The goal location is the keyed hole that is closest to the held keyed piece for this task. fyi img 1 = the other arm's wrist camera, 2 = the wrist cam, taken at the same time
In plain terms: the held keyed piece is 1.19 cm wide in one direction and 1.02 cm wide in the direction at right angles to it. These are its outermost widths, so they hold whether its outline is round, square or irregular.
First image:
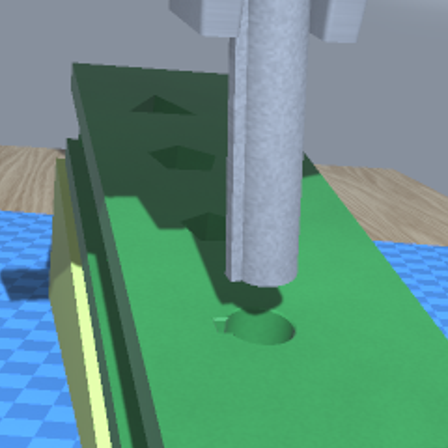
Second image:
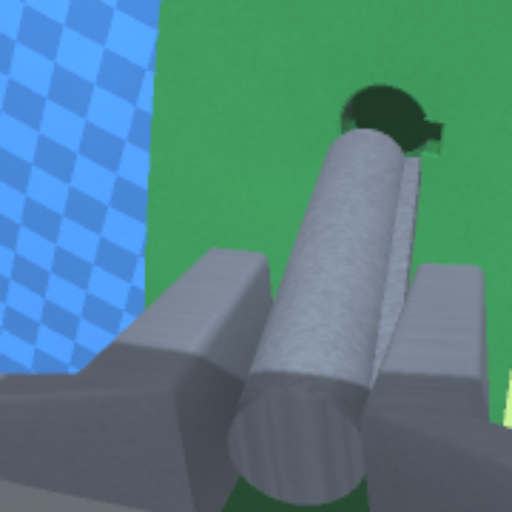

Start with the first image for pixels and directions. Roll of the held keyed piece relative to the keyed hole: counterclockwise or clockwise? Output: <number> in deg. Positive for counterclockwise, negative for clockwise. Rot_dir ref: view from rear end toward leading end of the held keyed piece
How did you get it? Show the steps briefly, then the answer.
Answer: Across its leading end, its midline runs from (232, 277) to (298, 265)
Matched to the keyed hole, that would run from (231, 274) to (300, 268)
So it's rolled about 9° counterclockwise
So: 9
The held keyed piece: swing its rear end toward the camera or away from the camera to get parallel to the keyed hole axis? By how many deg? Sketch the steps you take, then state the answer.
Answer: If it were straight, the held keyed piece would be seen about 63° from end-on
It's seen about 61° from end-on
Its rear end leans 63 - 61 = 2° toward the camera, so its leading end points away from the camera
So: 2° away
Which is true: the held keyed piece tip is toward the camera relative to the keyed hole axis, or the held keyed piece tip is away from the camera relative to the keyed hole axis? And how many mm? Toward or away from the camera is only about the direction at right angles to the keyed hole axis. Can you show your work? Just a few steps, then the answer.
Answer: The first image: leading end at (266, 271), keyed hole at (260, 325)
The second image: leading end at (366, 167), keyed hole at (383, 130)
Let g be the gap along the axis, d the offset away from the first image's camera, and s the offset to the right in the first image
s ≈ -0.5 mm
In the first image it looks 8.8 mm out along the axis: 0.87 g + 0.5 d = 8.8
In the second image it looks 5.1 mm out along the axis: 0.36 g + 0.93 d + 0.08 s = 5.1
Solving: g = 8.9 mm, d = 2.1 mm
So: 2.1 mm away
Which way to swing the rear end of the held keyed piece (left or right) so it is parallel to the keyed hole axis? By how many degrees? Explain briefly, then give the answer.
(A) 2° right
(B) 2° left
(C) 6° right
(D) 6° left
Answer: Leading end at (266, 271)
30 mm back along its center line: (272, 99)
If it were straight, that would be at (294, 99)
The difference has a component of 21.8 px left
At about 6.51 px/mm, that's 21.8 / 6.51 = 3.3 mm
Its rear end leans asin(3.3 / 30) = 6° that way, so its leading end points right
So: C
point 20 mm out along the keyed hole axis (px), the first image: (278, 216)
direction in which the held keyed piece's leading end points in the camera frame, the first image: [-0.04, 0.92, 0.39]
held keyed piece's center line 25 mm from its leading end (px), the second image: (344, 253)
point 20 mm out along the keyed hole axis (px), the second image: (349, 183)
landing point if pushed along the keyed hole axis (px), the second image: (380, 145)
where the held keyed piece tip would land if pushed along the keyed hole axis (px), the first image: (258, 318)
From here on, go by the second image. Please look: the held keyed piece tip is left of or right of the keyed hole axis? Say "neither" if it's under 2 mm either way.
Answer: neither
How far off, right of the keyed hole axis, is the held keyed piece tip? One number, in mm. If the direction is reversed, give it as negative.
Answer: -0.5
